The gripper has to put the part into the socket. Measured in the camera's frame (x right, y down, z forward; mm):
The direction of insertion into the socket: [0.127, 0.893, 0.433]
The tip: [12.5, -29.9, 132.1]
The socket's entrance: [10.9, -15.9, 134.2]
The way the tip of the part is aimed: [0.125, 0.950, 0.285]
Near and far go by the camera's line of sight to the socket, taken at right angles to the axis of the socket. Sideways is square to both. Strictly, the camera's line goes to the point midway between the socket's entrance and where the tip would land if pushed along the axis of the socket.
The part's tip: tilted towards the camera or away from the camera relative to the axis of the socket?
Towards
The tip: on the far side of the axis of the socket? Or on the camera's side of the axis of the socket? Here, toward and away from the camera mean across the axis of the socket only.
Far side
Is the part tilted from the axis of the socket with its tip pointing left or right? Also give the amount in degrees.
0°
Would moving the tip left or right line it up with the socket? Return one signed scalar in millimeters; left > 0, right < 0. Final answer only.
+3.0
